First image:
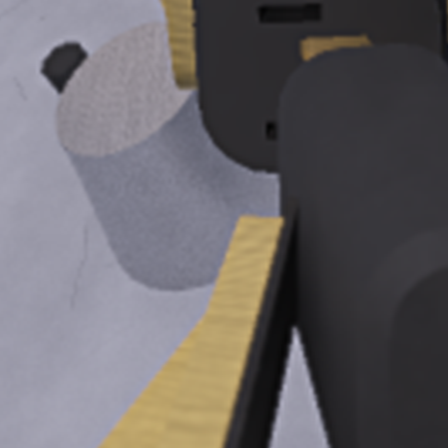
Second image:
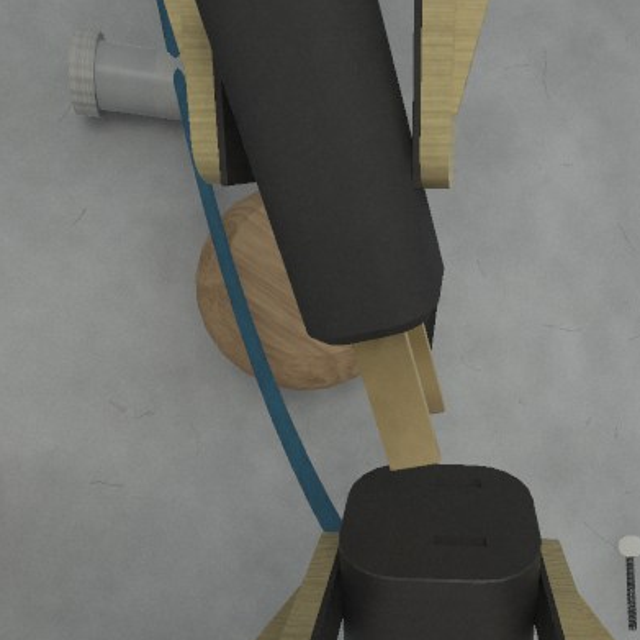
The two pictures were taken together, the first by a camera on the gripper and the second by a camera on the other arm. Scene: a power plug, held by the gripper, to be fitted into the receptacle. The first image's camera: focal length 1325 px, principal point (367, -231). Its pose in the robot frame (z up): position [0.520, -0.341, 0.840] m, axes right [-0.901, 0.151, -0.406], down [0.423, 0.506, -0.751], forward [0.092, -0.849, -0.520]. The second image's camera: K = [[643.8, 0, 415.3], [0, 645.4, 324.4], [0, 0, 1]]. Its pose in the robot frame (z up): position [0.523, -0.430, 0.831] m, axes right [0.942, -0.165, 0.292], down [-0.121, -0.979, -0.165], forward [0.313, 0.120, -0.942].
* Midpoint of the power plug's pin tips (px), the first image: (334, 107)
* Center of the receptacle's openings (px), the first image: (293, 72)
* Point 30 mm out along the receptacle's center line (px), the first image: (249, 178)
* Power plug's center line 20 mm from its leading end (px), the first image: (371, 180)
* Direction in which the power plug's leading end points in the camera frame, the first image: [-0.18, -0.05, 0.98]
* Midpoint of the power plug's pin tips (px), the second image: (420, 438)
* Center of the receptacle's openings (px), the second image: (459, 509)
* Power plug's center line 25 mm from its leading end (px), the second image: (370, 261)
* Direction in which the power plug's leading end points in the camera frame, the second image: [0.25, 0.91, 0.34]
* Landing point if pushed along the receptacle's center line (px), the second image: (420, 506)
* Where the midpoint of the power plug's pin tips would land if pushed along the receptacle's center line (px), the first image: (343, 74)
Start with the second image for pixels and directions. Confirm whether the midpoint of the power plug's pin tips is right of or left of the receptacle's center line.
Left
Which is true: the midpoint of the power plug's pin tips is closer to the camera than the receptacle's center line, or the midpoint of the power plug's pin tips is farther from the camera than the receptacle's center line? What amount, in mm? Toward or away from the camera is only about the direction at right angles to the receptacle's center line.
0.4 mm farther
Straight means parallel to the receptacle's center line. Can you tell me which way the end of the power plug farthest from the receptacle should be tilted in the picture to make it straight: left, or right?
Right
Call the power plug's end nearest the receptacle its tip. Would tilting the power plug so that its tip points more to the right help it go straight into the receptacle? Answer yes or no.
no
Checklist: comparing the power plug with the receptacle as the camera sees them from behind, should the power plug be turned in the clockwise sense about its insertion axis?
No
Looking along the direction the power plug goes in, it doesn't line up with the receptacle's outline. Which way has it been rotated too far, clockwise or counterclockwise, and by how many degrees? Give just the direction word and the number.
clockwise 2.5
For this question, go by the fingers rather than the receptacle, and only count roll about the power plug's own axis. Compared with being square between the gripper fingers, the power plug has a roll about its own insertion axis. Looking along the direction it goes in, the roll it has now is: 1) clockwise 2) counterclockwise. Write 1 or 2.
2
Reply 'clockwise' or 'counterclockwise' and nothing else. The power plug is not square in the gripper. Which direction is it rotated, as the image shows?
counterclockwise
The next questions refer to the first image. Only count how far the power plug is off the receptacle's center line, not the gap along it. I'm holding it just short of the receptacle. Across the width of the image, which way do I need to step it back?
To the left.
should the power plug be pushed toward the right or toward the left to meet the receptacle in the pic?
toward the left
